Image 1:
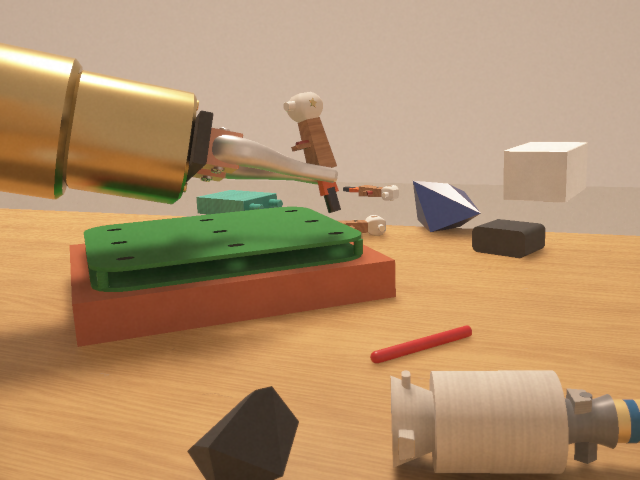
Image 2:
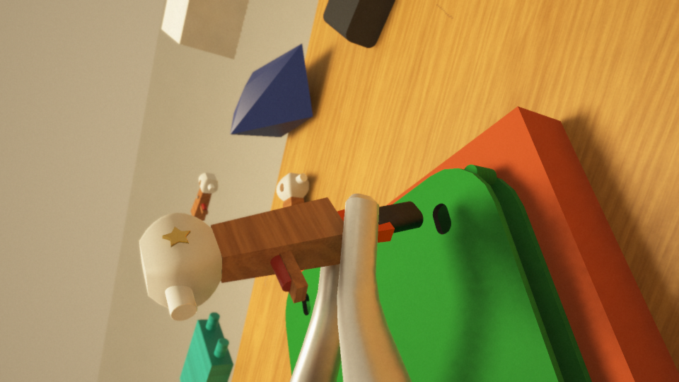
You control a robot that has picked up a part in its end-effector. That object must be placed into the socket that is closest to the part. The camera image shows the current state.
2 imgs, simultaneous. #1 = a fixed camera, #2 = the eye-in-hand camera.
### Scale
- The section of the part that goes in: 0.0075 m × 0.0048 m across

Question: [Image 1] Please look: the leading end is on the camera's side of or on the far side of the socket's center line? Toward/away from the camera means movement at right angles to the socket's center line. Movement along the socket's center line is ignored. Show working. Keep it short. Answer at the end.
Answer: Image 1: leading end at [334, 211], socket at [335, 233]
Image 2: leading end at [414, 214], socket at [441, 218]
Let g be the gap along the axis, d the offset away from image 1's camera, and s the offset to the right in image 1
s ≈ -0.1 mm
In image 1 it looks 11.5 mm out along the axis: 0.98 g + 0.21 d = 11.5
In image 2 it looks 6.7 mm out along the axis: 0.71 g + 0.7 d + 0.11 s = 6.7
Solving: g = 12.4 mm, d = -3.0 mm
=> Camera's side
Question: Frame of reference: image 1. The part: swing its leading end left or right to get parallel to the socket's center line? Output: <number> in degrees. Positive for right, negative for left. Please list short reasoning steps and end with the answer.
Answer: Leading end at [334, 211]
50 mm back along its center line: [308, 119]
If it were straight, that would be at [331, 115]
The difference has a component of 23.1 px left
At about 1.93 px/mm, that's 23.1 / 1.93 = 12.0 mm
Its rear end leans asin(12.0 / 50) = 14° that way, so its leading end points right
=> -14
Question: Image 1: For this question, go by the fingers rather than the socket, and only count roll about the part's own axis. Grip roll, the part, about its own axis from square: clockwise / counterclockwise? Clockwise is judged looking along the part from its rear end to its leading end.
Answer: Counterclockwise
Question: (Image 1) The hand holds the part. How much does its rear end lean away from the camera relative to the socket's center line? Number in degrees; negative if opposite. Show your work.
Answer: If it were straight, the part would be seen about 80° from end-on
It's seen about 88° from end-on
Its rear end leans 88 - 80 = 8° away from the camera, so its leading end points towards the camera
=> 8
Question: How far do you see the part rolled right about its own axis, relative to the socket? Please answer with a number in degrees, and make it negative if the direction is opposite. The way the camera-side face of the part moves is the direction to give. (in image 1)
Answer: 23
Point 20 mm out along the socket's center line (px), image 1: [334, 196]
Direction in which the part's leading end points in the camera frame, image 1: [0.28, 0.96, 0.06]
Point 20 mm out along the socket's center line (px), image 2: [384, 212]
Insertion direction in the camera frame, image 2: [0.83, 0.12, 0.55]
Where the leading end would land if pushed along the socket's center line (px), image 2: [449, 218]
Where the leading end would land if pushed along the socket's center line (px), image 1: [335, 234]
